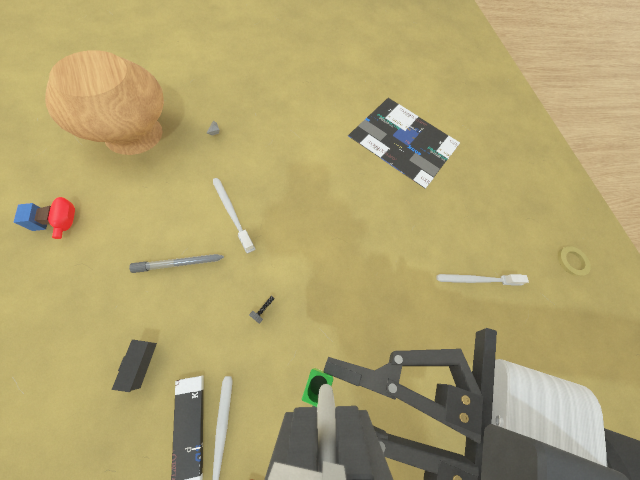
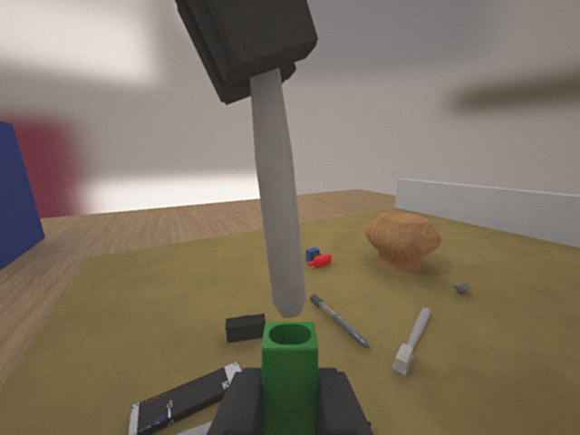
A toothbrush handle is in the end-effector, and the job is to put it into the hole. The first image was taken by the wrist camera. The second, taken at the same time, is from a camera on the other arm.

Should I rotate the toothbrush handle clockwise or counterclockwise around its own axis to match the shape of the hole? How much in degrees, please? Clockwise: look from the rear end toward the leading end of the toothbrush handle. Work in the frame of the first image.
Clockwise, 9°
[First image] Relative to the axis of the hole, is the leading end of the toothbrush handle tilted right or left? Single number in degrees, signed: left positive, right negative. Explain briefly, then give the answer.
Leading end at (325,392)
50 mm back along its center line: (326,429)
If it were straight, that would be at (327,409)
The difference has a component of 0.7 px left
At about 3.16 px/mm, that's 0.7 / 3.16 = 0.2 mm
Its rear end leans asin(0.2 / 50) = 0° that way
Answer: 0
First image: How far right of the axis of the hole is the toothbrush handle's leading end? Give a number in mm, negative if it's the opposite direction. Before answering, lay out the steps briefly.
Leading end at (325,392), hole at (317,388)
Gap along the axis ≈ 8.9 mm
Pushed straight in, it lands at (325,391)
Its miss has a component of 7.6 px right
Scale that way ≈ 1.89 px/mm
Offset = 7.6 / 1.89 = 4.0 mm
Answer: 4.0
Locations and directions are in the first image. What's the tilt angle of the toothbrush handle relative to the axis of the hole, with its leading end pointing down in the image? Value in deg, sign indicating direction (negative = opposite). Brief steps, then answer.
Leading end at (325,392)
50 mm back along its center line: (326,429)
If it were straight, that would be at (327,409)
The difference has a component of 20.1 px down in the image
At about 3.79 px/mm, that's 20.1 / 3.79 = 5.3 mm
Its rear end leans asin(5.3 / 50) = 6° that way, so its leading end points up in the image
Answer: -6
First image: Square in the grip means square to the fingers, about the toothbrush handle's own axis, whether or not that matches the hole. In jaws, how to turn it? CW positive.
-12°
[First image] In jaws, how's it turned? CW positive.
+12°
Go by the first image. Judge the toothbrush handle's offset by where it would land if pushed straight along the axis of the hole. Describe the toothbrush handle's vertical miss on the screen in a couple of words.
Too far down
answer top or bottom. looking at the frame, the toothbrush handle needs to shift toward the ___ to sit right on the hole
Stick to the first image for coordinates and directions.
top
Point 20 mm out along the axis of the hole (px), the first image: (317,392)
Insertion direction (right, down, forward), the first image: [0.01, 0.43, 0.90]
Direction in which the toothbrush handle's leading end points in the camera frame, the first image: [0.01, 0.33, 0.94]
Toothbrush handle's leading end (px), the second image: (291,313)
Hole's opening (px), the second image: (290,333)
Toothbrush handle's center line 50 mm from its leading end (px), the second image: (270,123)
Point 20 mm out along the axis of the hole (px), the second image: (290,269)
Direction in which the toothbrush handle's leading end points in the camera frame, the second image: [0.10, 0.98, 0.16]
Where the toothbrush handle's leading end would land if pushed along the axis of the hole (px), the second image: (291,342)
